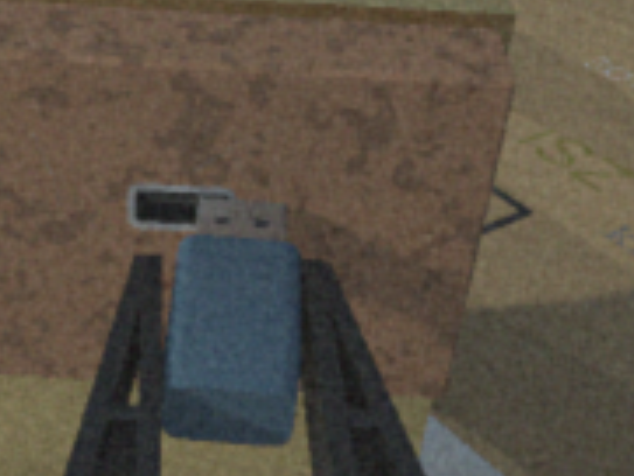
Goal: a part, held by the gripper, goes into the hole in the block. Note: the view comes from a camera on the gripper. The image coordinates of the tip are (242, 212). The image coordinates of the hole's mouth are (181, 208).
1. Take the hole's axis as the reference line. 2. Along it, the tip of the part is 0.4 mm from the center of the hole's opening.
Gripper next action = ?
Swing the part's rear end 3° right, pivoting on its tip. Move the part 0.84 cm left. Then slide it straight in.
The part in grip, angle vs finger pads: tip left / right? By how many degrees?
5° right
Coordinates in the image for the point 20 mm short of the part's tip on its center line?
(236, 299)
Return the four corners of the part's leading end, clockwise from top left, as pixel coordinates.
(199, 195), (287, 202), (284, 230), (198, 222)
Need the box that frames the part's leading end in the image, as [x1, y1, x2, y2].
[198, 195, 287, 230]
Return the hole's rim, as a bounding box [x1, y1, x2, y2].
[135, 189, 229, 226]
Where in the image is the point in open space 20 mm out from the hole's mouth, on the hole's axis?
(176, 296)
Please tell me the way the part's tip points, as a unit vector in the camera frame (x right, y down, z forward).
[0.07, -0.57, 0.82]
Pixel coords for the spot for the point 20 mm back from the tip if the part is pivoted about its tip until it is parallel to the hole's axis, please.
(243, 301)
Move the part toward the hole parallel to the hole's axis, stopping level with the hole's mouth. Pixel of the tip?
(242, 211)
